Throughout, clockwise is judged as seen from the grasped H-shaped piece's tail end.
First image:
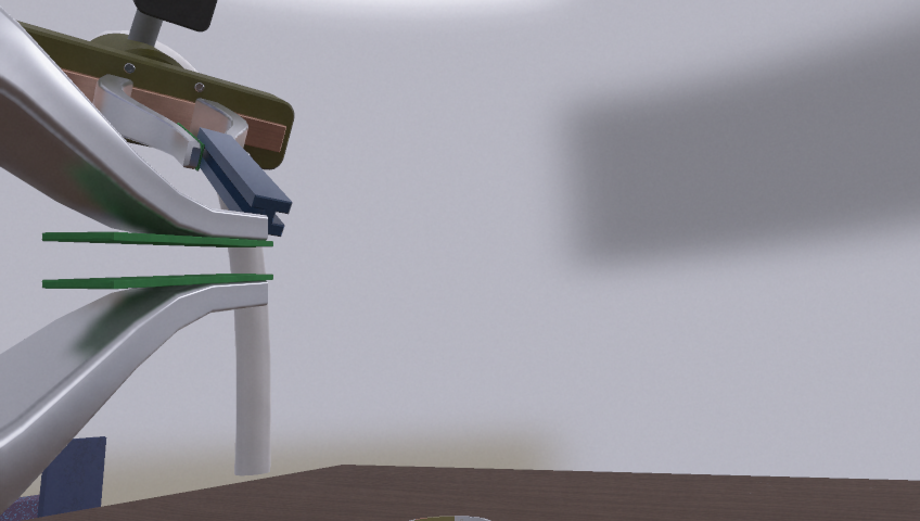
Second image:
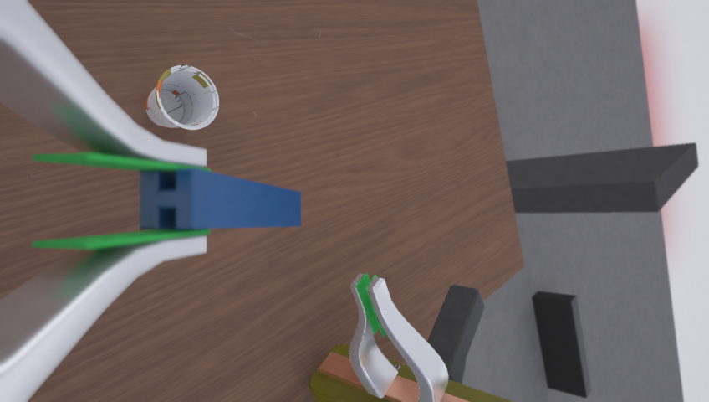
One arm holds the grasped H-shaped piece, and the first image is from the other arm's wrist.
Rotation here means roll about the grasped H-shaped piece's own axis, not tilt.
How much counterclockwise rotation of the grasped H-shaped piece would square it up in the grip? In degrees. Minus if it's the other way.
-1
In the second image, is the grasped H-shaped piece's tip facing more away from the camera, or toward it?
Away
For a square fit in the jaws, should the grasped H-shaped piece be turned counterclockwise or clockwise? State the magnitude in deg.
Clockwise, 1°
